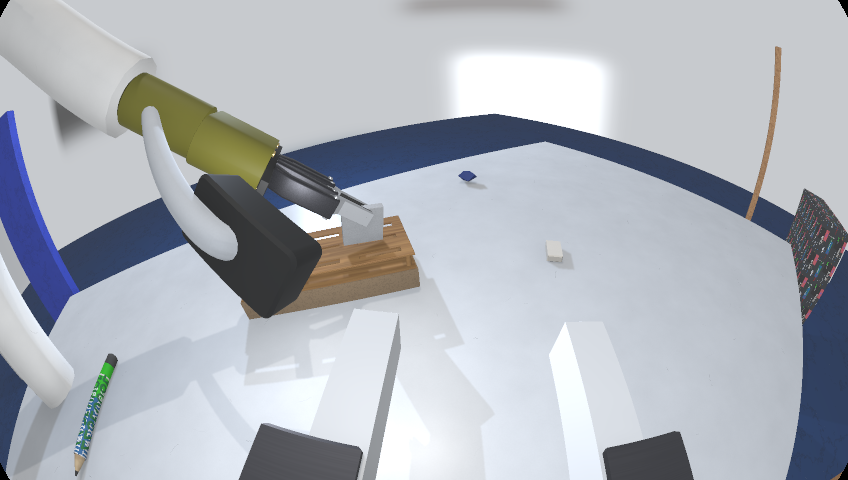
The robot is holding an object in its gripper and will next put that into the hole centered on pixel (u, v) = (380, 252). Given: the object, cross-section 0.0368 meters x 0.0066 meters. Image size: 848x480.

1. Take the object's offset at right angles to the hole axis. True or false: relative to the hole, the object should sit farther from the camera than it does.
False

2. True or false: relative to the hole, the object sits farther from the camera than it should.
True

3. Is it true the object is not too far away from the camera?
No

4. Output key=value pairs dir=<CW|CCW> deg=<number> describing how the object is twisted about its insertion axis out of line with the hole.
dir=CCW deg=6.7

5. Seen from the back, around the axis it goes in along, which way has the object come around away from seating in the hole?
Counterclockwise

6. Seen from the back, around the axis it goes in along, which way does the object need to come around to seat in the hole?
Clockwise

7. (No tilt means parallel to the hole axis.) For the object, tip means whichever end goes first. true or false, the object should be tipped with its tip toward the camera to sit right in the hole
true

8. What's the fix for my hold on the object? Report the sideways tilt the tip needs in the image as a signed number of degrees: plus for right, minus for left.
7.5°

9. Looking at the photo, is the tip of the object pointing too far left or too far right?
It's pointing too far left.

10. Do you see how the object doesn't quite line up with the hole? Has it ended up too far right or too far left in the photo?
It's ended up too far left.
